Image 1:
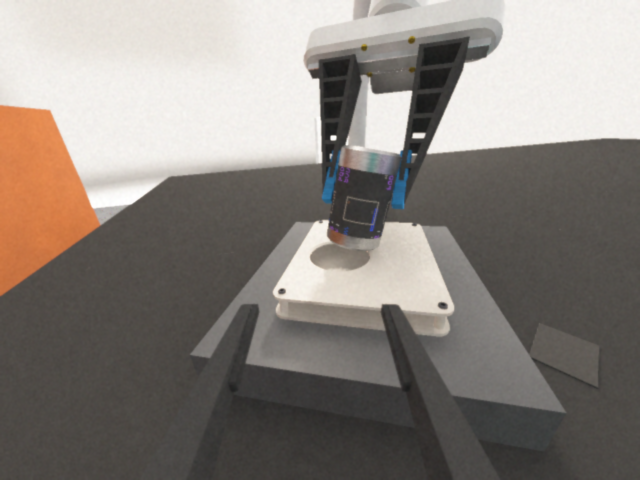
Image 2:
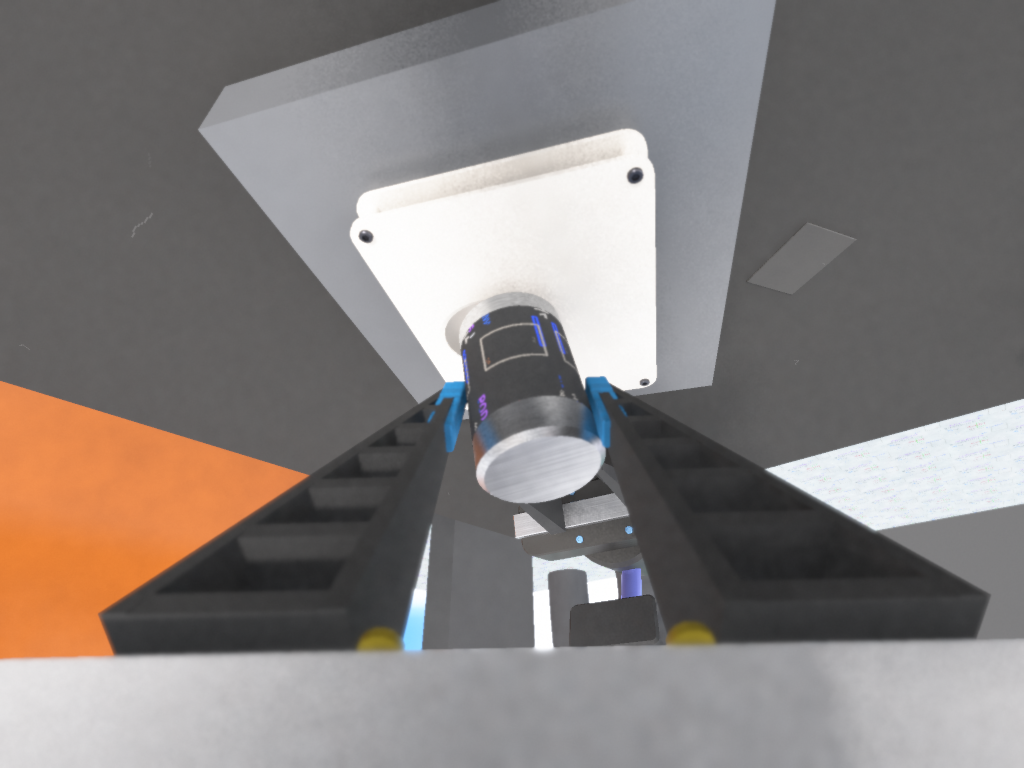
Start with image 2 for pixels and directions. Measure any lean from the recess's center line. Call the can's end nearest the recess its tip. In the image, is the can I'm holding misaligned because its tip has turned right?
No
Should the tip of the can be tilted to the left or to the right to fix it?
The tip should be tilted to the right.
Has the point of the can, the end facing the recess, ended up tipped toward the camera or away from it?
Away from it
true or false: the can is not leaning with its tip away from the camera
false
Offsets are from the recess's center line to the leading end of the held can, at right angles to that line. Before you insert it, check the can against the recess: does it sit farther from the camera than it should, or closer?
Closer
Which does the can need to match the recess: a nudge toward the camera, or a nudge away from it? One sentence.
It needs a nudge away from the camera.
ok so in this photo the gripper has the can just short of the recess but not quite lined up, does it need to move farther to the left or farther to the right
farther to the left
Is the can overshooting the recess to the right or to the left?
right
